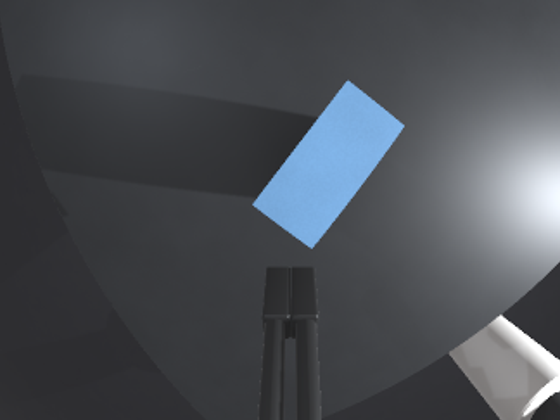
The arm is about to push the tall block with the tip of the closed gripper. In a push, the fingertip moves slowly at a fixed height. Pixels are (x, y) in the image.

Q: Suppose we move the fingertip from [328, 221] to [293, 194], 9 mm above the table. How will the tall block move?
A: It slides, and turns clockwise by about 30° (seen from above).
